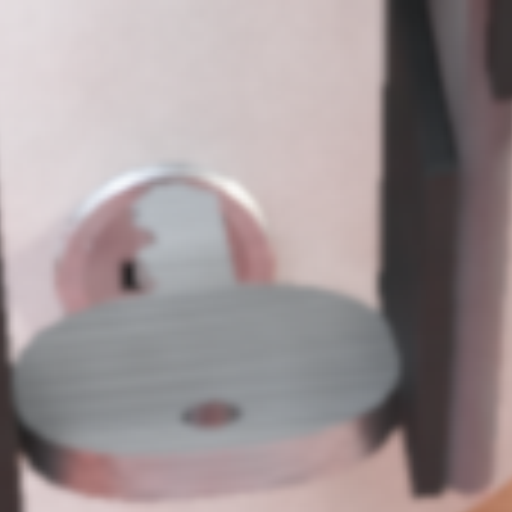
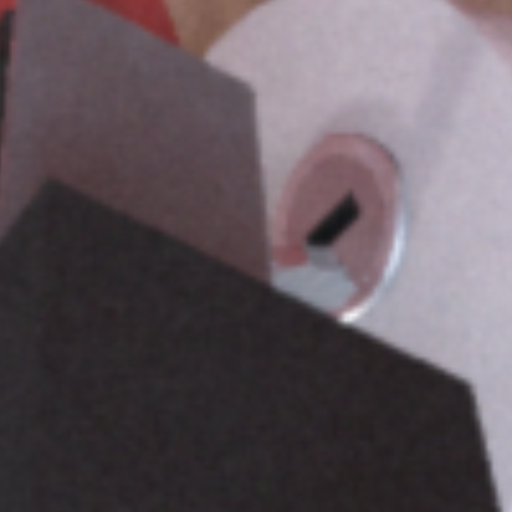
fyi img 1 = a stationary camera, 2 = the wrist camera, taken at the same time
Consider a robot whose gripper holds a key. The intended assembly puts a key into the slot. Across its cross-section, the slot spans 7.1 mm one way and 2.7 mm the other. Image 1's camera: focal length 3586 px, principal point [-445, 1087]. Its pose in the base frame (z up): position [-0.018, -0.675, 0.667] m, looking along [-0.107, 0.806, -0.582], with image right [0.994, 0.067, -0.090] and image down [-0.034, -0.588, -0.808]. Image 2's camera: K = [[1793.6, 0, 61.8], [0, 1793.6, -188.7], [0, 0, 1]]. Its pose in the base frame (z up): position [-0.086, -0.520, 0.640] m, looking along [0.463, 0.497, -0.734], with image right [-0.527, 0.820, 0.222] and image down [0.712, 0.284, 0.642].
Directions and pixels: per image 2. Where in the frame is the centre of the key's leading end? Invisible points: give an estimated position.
[343, 287]
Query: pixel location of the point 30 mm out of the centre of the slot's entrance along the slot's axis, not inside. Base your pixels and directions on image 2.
[56, 163]
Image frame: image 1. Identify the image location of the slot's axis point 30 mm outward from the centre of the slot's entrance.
[195, 445]
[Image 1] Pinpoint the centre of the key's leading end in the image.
[169, 200]
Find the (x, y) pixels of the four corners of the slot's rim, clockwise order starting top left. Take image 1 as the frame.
[119, 260], [211, 255], [211, 287], [119, 293]
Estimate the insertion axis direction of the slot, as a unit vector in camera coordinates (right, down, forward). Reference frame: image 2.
[0.82, 0.28, 0.50]
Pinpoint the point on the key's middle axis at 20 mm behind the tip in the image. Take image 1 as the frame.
[189, 308]
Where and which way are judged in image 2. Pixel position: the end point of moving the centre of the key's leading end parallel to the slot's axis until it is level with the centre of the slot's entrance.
[358, 290]
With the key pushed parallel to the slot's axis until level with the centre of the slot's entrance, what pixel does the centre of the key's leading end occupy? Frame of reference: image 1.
[168, 191]
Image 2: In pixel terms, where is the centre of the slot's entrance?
[333, 225]
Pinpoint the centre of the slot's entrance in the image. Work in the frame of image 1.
[165, 274]
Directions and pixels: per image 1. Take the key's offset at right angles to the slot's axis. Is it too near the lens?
Yes
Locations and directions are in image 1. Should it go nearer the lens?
No
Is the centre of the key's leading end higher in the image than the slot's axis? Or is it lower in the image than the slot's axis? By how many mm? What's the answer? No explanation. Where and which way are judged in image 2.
5 mm lower
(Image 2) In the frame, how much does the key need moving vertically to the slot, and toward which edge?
5 mm, toward the top edge
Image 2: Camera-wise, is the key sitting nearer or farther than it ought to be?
nearer
